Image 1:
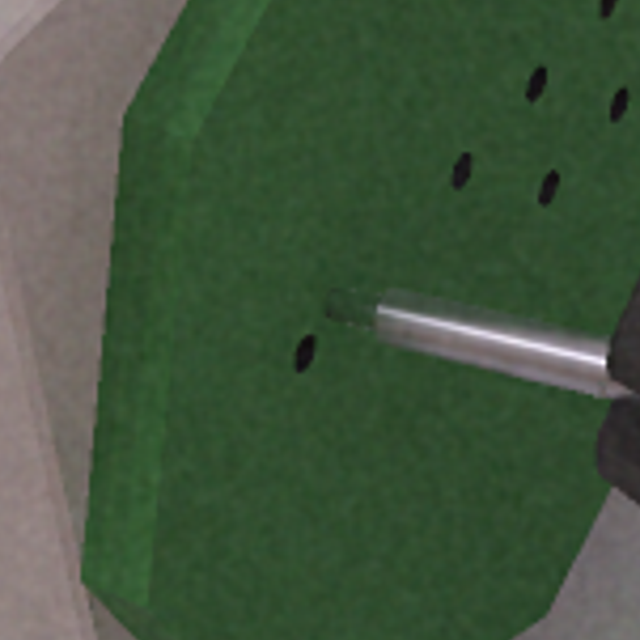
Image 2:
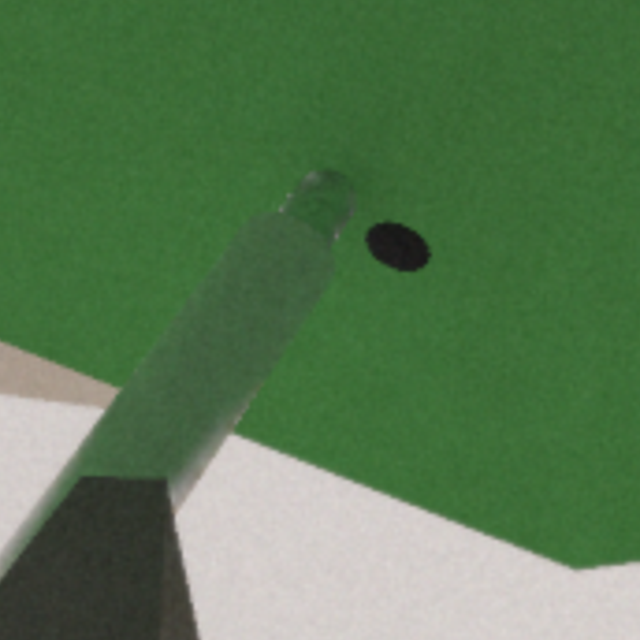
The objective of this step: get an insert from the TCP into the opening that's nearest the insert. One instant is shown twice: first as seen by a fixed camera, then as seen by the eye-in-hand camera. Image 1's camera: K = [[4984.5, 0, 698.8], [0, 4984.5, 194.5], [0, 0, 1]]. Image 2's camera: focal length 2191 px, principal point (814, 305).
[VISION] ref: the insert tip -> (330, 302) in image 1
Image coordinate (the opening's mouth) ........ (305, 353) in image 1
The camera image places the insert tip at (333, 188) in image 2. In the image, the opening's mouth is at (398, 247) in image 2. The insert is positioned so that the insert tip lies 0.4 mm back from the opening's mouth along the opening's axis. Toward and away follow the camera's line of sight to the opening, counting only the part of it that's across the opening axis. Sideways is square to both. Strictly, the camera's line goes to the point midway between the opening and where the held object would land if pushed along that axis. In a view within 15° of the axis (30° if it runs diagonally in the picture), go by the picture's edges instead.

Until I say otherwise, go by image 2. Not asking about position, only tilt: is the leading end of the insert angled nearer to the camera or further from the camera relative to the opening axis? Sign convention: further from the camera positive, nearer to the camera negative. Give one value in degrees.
4

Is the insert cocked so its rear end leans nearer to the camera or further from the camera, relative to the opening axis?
Nearer

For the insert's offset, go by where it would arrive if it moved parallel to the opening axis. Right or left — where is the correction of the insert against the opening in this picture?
Right

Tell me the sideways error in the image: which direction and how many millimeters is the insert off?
Left, 4.9 mm

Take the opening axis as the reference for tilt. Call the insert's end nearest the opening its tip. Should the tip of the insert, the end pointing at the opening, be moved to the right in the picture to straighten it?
No

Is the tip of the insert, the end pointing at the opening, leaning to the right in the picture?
Yes

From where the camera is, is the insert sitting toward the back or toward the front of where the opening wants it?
front

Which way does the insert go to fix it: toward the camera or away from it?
Away from the camera, 2.6 mm.

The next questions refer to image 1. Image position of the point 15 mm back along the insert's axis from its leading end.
(466, 334)

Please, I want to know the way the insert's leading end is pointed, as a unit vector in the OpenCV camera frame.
[-0.91, -0.20, 0.36]

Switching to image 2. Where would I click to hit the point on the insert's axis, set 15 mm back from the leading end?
(220, 348)

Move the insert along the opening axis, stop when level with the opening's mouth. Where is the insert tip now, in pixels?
(335, 184)

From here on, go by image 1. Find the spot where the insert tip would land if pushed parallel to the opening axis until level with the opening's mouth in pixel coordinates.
(326, 301)
